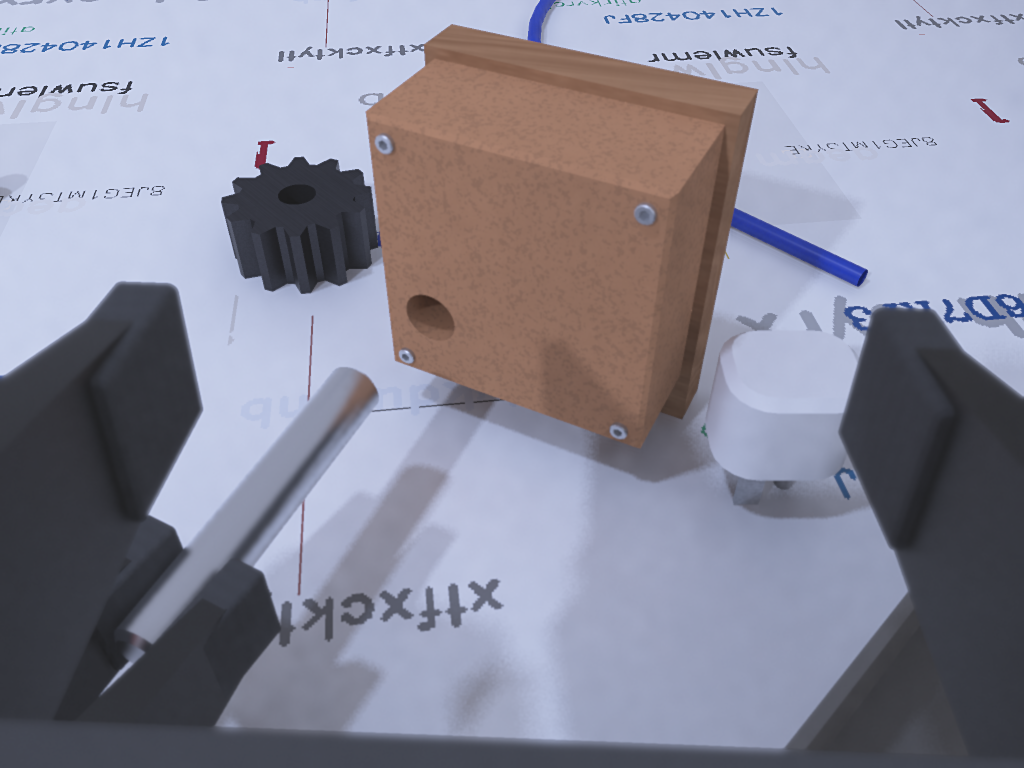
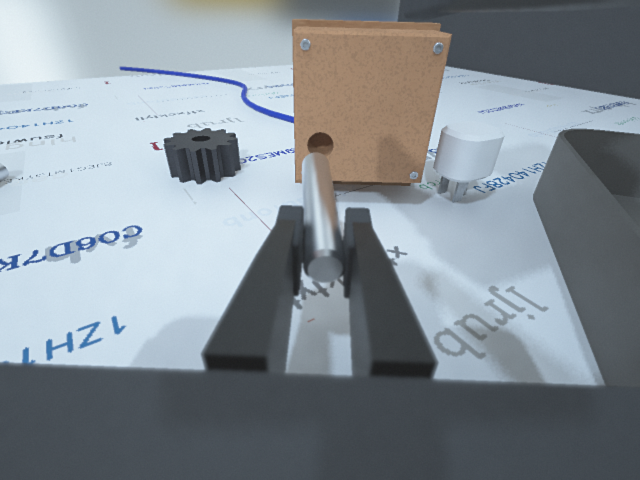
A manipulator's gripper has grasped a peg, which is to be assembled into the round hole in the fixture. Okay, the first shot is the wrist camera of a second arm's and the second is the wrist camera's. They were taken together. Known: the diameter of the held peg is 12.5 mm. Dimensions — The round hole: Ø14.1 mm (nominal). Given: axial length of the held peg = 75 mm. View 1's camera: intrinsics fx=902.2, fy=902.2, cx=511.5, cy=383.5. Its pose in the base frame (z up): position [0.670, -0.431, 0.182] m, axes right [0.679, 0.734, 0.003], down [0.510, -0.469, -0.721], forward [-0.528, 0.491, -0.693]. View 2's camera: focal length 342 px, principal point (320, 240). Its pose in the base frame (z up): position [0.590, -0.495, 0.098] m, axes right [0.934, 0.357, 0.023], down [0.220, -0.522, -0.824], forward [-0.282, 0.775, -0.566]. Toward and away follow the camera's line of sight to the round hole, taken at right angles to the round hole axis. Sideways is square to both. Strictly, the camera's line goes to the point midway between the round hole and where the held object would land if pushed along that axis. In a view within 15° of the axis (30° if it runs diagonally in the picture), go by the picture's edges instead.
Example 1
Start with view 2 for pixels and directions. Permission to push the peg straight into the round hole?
Not yet. Tilt the peg's back end 3° left, pivoting on its tip. Shift the peg 2.0 mm right and 1.0 mm to the far side. Then guide it straight in.

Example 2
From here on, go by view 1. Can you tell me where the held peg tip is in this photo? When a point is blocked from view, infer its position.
(358, 384)

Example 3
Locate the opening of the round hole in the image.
(430, 318)

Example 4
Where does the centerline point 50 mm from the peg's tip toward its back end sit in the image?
(226, 549)

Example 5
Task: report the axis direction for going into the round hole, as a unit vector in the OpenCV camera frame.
[0.45, -0.62, 0.64]

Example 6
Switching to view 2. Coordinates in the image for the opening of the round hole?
(320, 145)

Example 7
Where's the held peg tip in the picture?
(315, 164)

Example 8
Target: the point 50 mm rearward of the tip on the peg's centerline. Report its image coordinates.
(320, 222)

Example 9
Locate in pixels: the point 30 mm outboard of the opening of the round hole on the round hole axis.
(319, 167)

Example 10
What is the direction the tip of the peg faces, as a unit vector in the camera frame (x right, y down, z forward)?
[-0.05, -0.57, 0.82]

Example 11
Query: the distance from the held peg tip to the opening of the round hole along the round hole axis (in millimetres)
29.1 mm

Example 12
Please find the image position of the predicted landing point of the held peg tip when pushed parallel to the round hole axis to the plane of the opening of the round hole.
(316, 143)

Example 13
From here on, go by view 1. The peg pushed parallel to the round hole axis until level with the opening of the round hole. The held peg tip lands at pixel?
(423, 312)
